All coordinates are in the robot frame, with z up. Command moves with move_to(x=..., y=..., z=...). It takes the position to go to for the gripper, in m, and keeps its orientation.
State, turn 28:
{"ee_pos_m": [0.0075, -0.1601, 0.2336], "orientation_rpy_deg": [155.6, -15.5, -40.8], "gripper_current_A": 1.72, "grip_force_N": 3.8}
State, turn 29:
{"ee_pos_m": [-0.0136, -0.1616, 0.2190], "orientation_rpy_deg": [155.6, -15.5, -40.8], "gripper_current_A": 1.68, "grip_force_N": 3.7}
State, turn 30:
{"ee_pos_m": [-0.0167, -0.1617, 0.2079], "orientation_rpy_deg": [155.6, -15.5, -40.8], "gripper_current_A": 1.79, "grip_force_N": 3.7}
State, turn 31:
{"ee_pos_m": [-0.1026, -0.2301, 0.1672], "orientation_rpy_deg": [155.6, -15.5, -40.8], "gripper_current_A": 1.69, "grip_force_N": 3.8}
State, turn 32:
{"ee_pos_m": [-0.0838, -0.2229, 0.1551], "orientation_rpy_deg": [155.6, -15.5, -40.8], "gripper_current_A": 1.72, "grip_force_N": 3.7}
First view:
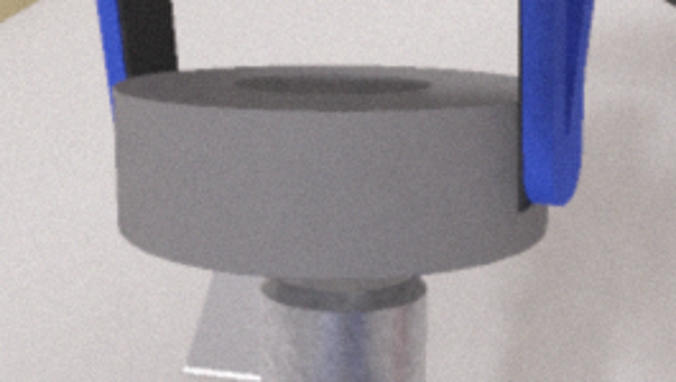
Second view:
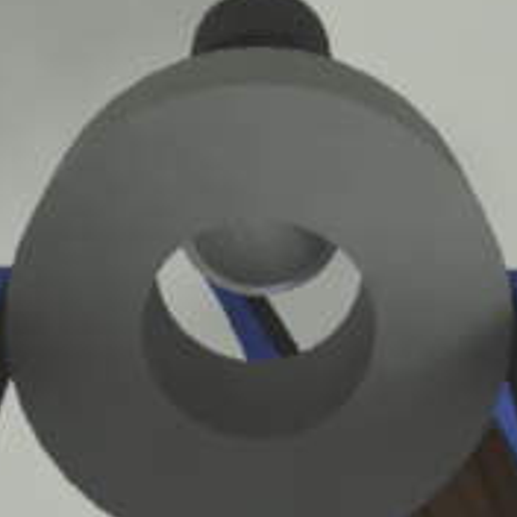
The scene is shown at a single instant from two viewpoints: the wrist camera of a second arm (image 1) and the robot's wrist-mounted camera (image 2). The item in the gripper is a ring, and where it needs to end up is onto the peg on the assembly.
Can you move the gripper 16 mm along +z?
move_to(x=-0.0838, y=-0.2229, z=0.1711)
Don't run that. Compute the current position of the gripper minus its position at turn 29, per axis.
[-0.0702, -0.0613, -0.0639]
